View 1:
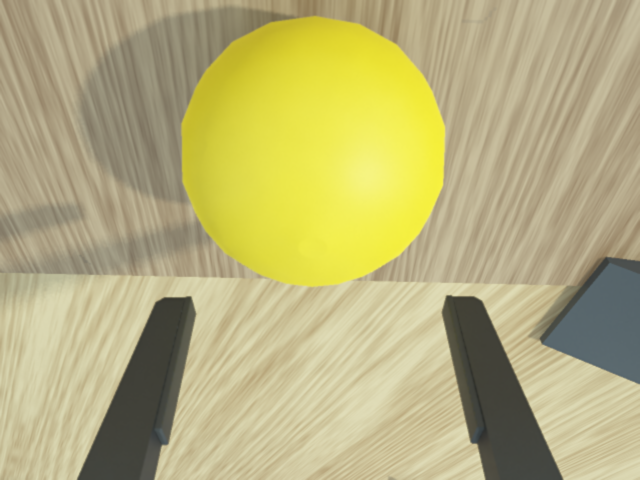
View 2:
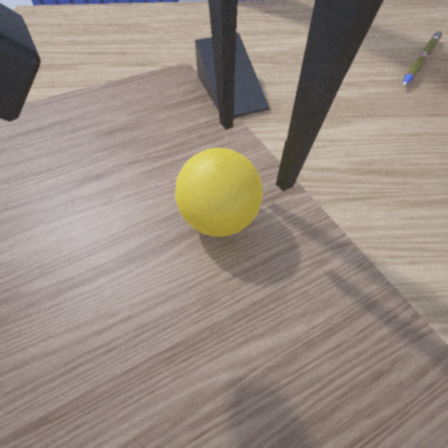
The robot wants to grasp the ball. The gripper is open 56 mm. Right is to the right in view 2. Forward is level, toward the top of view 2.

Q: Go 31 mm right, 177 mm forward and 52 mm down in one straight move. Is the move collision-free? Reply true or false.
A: false
